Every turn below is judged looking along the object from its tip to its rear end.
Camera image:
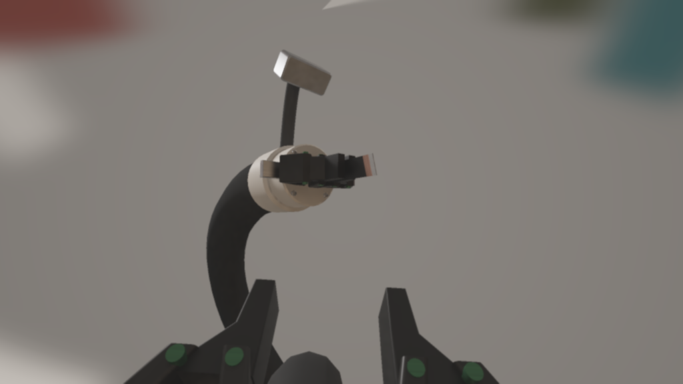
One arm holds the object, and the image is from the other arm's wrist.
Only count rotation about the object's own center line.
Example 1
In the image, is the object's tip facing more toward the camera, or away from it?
toward

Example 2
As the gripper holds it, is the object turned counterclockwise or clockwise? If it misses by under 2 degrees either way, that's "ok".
counterclockwise

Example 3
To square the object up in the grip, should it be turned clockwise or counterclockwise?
clockwise
